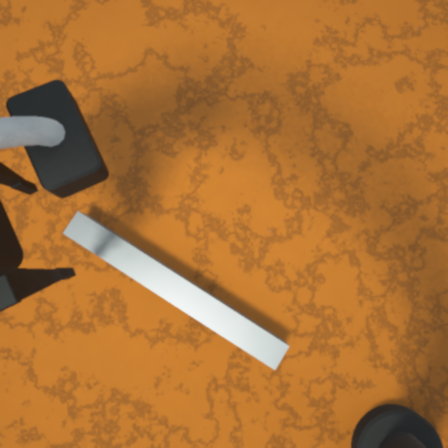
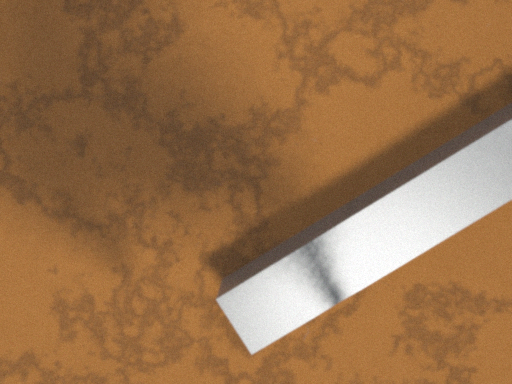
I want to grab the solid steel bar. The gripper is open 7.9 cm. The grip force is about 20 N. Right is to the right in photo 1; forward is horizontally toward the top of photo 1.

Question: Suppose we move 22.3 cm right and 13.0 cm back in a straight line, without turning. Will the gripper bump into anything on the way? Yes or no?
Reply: No
